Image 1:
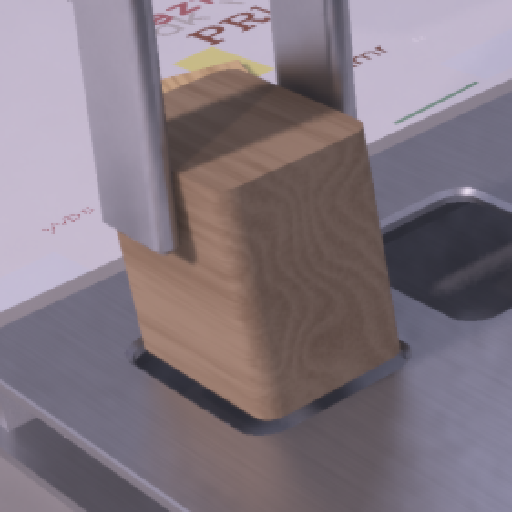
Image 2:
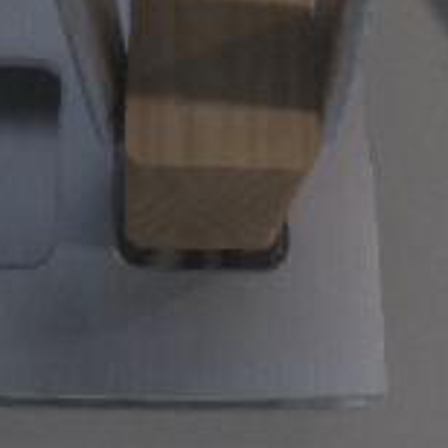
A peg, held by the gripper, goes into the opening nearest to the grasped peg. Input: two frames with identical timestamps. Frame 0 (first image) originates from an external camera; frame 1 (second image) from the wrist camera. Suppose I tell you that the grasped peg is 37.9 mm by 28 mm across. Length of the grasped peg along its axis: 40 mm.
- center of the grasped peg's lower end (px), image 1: (270, 346)
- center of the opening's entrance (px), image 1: (266, 352)
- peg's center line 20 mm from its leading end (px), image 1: (249, 240)
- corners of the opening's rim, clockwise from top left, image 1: (119, 350), (272, 276), (418, 354), (261, 439)
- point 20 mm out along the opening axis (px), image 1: (245, 247)
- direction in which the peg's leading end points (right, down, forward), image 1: [0.09, 0.85, 0.51]
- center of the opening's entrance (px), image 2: (200, 162)
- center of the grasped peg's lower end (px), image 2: (200, 152)
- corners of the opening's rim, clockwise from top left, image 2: (121, 64), (277, 69), (285, 268), (115, 266)
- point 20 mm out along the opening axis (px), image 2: (209, 118)
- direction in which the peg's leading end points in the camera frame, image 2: [-0.13, 0.33, 0.93]
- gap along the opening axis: 1.6 mm
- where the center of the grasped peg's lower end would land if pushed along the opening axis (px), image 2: (199, 155)
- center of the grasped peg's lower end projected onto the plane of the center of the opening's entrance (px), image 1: (272, 355)

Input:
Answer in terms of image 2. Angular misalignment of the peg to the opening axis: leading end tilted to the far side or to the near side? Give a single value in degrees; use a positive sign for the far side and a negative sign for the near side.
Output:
0

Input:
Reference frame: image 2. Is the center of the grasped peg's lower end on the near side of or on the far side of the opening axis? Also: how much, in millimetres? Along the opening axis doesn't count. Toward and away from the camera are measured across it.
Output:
1.4 mm to the far side

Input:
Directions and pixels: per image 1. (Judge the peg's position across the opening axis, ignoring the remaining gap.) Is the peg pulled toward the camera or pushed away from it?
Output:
pulled
